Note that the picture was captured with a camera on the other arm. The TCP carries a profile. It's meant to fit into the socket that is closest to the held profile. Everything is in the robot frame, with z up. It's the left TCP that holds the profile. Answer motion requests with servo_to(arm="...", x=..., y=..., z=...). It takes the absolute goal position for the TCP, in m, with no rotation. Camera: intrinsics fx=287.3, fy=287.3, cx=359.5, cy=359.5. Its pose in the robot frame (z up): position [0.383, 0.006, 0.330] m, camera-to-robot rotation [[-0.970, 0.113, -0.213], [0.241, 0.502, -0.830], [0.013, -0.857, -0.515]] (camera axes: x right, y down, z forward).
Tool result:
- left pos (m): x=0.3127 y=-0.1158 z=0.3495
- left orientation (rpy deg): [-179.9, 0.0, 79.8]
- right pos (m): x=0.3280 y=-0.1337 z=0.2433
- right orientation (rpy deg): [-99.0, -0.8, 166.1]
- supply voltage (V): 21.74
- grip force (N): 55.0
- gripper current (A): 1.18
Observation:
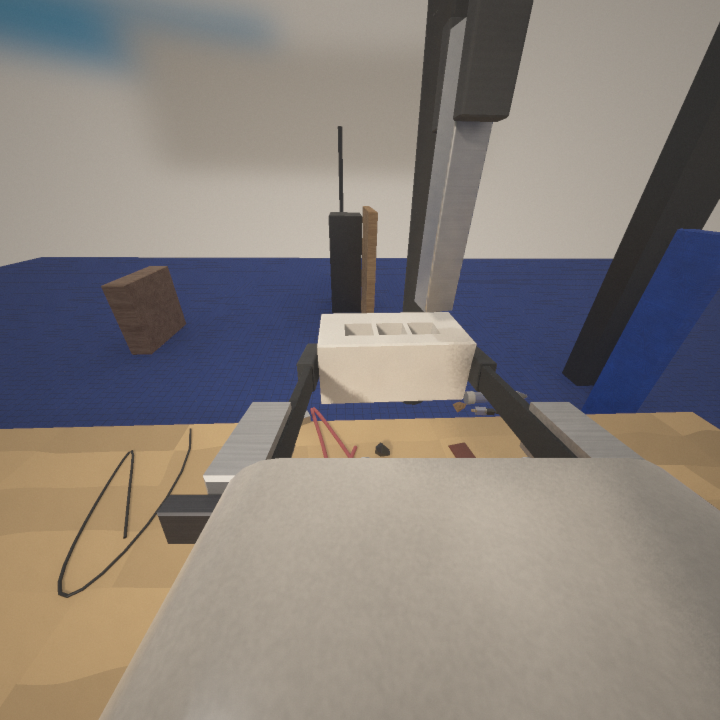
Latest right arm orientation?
[-99.0, -0.8, 166.1]
